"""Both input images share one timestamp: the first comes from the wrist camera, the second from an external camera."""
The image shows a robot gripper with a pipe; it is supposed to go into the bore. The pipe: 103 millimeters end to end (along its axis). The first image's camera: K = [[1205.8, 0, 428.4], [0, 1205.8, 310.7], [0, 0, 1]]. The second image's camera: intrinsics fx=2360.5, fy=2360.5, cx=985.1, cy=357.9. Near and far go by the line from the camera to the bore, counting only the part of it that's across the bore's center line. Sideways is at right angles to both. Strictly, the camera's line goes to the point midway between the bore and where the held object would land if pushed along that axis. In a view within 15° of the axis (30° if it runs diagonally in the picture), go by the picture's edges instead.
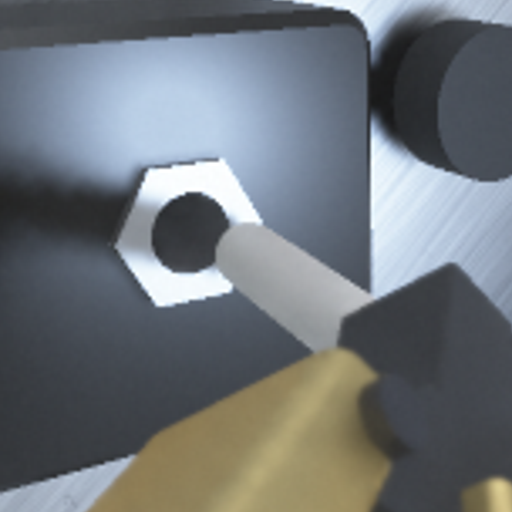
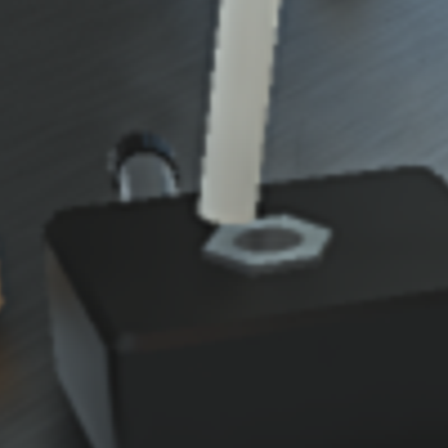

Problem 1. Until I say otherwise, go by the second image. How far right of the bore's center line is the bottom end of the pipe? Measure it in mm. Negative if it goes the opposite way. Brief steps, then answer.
Leading end at [227, 214], bore at [268, 239]
Gap along the axis ≈ 4.1 mm
Pushed straight in, it lands at [228, 238]
Its miss has a component of 39.9 px left
Scale that way ≈ 6.72 px/mm
Offset = 39.9 / 6.72 = 5.9 mm
Final answer: -5.9
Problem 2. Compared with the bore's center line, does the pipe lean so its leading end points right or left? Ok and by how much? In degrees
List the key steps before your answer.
Leading end at [227, 214]
30 mm back along its center line: [247, 28]
If it were straight, that would be at [213, 28]
The difference has a component of 33.7 px right
At about 6.99 px/mm, that's 33.7 / 6.99 = 4.8 mm
Its back end leans asin(4.8 / 30) = 9° that way, so its leading end points left
Final answer: 9° left
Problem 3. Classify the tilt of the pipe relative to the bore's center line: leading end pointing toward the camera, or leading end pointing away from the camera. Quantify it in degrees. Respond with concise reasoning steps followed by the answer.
If it were straight, the pipe would be seen about 68° from end-on
It's seen about 69° from end-on
Its back end leans 69 - 68 = 1° away from the camera, so its leading end points toward the camera
Final answer: 1° toward
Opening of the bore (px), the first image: [191, 233]
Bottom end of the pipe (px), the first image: [247, 254]
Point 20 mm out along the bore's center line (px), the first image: [273, 275]
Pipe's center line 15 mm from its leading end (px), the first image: [292, 287]
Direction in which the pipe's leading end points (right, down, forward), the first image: [-0.47, -0.29, 0.83]
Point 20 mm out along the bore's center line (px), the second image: [261, 118]
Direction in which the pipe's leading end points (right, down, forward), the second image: [-0.22, 0.91, 0.36]
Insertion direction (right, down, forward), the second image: [-0.07, 0.90, 0.43]
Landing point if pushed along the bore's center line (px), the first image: [231, 246]
